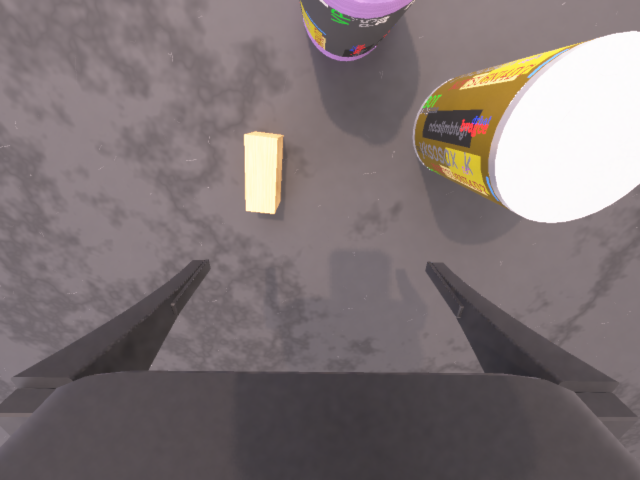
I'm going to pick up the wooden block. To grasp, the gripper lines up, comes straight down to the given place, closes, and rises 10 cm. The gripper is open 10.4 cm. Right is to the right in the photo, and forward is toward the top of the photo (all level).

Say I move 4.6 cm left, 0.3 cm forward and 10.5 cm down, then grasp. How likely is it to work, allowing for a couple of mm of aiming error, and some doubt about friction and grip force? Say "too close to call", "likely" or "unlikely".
likely
